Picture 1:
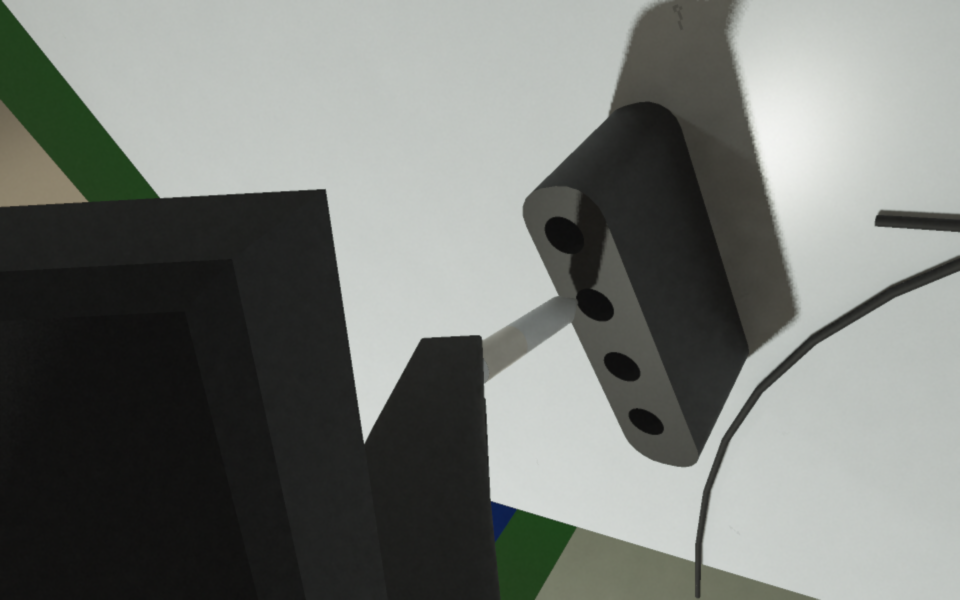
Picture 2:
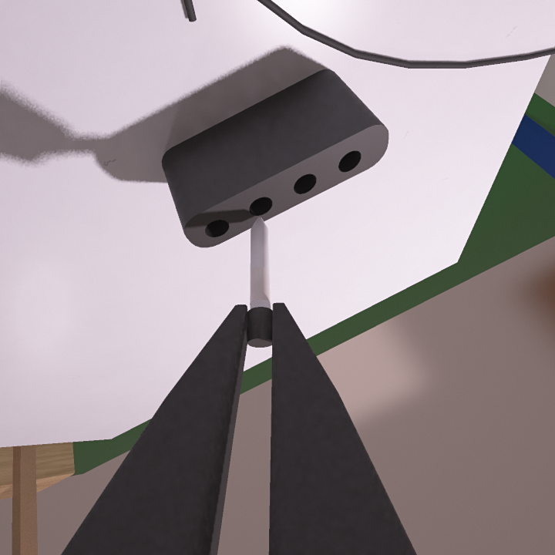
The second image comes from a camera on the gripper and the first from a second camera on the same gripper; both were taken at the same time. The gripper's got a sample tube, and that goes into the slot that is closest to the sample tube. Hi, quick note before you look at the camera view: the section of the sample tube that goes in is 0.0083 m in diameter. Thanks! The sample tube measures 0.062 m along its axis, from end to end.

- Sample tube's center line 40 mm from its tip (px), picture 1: (489, 357)

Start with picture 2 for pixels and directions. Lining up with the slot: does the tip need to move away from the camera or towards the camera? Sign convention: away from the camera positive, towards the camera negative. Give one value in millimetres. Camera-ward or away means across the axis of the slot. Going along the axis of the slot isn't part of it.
-4.0

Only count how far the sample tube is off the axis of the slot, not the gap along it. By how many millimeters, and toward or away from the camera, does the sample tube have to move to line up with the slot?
4.0 mm toward the camera.
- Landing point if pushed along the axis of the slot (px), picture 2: (257, 214)
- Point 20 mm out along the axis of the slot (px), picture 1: (558, 353)

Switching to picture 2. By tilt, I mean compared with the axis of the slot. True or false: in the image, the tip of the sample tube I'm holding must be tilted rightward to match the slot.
False

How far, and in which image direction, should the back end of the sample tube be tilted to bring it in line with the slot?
19° to the right
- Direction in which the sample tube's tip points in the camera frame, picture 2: [-0.04, -0.85, 0.53]
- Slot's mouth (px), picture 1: (594, 305)
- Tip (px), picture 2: (259, 218)
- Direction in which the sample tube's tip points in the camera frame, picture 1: [0.60, -0.32, 0.74]
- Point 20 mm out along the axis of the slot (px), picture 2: (277, 238)
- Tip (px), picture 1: (574, 301)

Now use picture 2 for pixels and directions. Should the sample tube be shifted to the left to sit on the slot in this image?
No

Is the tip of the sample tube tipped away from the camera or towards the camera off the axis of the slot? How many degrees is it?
Away, 6 degrees

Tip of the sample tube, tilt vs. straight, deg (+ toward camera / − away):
-6°
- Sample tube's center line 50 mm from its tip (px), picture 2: (260, 314)
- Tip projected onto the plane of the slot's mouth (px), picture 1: (578, 296)
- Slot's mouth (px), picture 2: (260, 206)
